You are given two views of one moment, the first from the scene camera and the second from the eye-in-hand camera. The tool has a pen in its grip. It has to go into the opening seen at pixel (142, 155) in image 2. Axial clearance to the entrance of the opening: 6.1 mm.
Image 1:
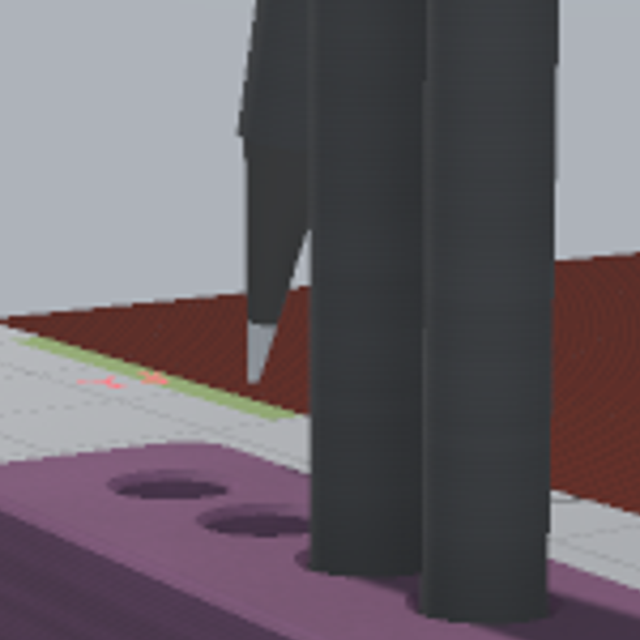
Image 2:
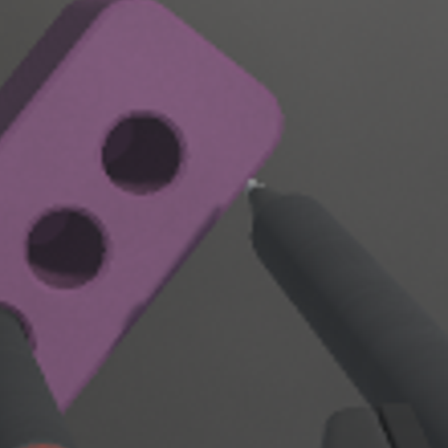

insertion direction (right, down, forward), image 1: [0.00, 0.98, 0.22]
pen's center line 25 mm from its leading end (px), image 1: [301, 59]
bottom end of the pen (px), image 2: [249, 183]
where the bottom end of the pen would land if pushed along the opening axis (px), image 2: [237, 177]
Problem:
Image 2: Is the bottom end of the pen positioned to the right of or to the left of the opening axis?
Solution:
right
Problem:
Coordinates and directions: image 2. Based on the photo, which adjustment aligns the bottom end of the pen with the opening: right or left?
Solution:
left
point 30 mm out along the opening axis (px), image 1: [169, 79]
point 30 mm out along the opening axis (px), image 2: [192, 185]
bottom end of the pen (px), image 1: [253, 381]
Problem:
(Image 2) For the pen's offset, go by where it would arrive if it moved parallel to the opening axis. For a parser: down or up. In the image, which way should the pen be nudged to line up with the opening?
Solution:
up
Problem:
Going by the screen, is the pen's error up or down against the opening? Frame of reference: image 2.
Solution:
The error is down on the screen.
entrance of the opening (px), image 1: [173, 484]
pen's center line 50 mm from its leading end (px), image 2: [389, 347]
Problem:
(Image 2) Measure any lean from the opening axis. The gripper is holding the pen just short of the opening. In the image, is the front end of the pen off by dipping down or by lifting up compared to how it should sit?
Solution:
up
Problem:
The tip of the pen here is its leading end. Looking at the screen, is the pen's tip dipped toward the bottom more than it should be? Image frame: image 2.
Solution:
No
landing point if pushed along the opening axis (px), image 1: [253, 458]
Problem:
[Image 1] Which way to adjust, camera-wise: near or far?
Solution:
Near.
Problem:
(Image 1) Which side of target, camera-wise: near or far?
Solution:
Far.
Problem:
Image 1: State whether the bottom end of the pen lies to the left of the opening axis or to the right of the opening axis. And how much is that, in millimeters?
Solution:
right, 6.1 mm
